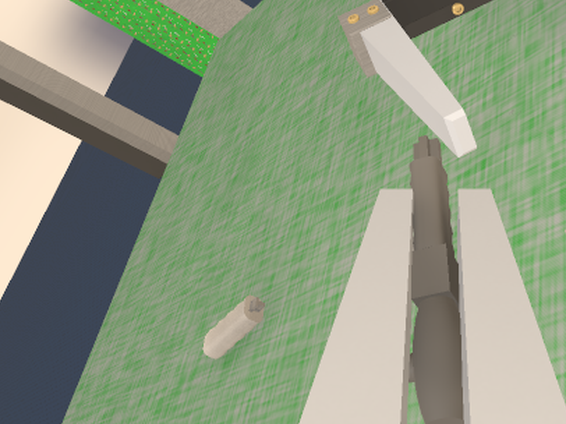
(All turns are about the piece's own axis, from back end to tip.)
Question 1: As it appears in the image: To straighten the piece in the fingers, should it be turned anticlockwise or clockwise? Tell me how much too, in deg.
Clockwise, 17.9 deg
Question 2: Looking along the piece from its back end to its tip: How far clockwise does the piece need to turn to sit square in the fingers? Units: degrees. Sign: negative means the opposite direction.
17.9
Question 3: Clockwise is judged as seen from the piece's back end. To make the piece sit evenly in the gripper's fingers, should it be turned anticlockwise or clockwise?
Clockwise
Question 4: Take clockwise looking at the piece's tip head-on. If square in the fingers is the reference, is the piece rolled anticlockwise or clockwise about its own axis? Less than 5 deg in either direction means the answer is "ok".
Clockwise
